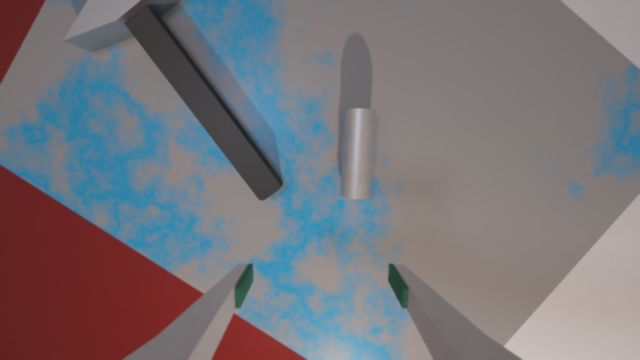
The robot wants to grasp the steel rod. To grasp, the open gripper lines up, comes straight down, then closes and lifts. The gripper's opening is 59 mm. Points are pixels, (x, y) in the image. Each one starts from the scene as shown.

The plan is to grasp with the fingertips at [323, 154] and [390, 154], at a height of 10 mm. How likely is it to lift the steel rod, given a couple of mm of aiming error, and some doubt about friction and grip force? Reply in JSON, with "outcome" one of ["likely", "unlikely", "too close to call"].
{"outcome": "likely"}

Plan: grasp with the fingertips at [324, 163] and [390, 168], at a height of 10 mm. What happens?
It's held firmly, and lifts cleanly.

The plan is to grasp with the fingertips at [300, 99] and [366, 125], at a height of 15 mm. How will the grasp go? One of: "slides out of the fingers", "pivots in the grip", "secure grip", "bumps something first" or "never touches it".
bumps something first

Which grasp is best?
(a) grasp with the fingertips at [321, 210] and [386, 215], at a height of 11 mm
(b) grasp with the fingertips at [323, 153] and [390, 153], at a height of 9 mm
(b)

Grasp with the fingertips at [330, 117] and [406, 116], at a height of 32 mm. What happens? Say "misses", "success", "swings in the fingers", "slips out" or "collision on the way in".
misses

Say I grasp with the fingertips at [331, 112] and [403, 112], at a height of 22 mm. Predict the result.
It slips out of the fingers as they lift.

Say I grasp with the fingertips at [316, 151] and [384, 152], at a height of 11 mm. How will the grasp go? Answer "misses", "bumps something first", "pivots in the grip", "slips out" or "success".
success

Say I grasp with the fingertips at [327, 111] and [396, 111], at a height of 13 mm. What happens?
It's held firmly, and lifts cleanly.

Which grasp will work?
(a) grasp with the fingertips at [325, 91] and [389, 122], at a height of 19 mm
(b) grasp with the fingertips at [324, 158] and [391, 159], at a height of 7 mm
(b)
